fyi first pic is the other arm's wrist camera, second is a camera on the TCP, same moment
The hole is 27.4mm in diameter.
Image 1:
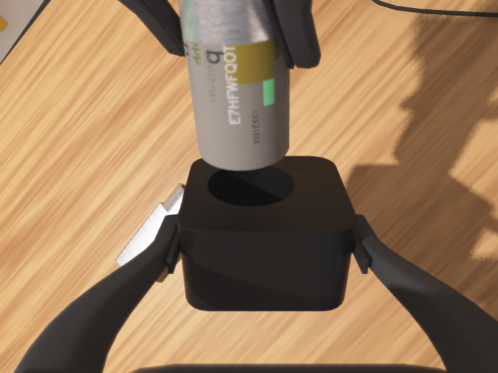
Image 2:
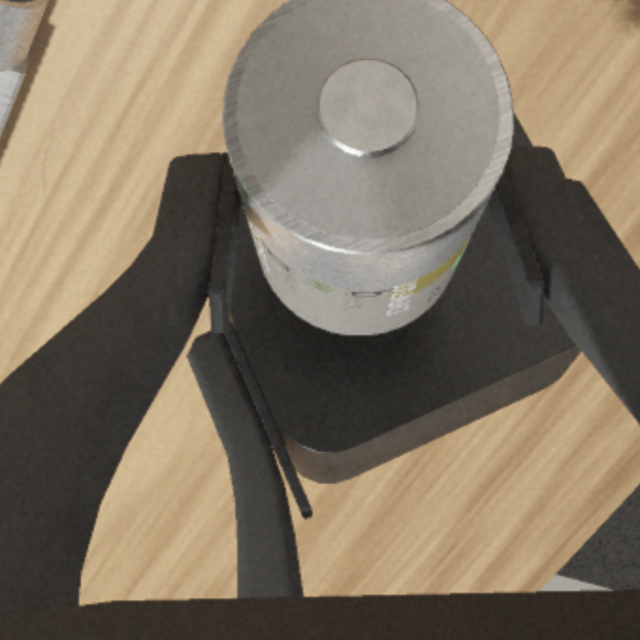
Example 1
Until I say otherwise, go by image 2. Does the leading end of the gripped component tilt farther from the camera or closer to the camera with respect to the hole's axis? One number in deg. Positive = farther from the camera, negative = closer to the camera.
6

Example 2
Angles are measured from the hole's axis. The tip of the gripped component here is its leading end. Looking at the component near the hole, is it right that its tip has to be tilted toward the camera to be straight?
Yes

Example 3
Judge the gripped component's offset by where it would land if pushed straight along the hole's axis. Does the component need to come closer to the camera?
No.

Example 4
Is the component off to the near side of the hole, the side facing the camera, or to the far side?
near
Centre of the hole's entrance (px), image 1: [251, 183]
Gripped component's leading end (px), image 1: [244, 146]
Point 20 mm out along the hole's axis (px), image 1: [251, 122]
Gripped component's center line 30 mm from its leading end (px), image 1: [237, 40]
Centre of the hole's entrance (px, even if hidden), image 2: [357, 238]
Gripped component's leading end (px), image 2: [358, 233]
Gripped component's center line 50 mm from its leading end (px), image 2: [367, 109]
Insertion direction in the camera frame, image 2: [0.02, 0.42, 0.91]
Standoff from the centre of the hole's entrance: 14.0 mm
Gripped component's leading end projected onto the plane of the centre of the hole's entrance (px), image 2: [355, 266]
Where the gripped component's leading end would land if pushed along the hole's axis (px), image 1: [244, 188]
